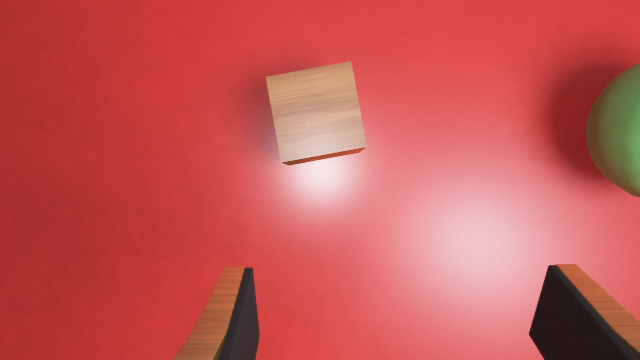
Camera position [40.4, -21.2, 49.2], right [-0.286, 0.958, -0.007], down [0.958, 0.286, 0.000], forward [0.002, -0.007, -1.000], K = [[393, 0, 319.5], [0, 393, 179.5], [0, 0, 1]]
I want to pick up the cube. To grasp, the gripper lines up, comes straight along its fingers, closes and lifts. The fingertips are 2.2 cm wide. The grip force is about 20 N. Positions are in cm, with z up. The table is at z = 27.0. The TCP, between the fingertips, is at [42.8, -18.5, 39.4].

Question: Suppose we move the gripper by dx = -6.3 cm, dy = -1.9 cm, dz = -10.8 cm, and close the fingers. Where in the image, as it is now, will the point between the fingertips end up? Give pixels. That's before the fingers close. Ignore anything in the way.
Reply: [358, 112]

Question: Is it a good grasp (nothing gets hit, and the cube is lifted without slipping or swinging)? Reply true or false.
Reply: false

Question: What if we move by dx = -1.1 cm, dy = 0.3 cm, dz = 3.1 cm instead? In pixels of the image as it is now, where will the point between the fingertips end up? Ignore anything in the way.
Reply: [465, 299]

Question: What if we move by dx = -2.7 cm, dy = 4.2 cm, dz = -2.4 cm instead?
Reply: [536, 232]

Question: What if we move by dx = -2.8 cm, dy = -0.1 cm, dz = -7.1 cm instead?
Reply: [382, 187]

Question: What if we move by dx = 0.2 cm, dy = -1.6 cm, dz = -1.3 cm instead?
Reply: [331, 276]

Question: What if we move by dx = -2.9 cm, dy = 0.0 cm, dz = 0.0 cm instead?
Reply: [429, 189]

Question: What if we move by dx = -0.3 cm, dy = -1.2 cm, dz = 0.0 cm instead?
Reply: [355, 274]
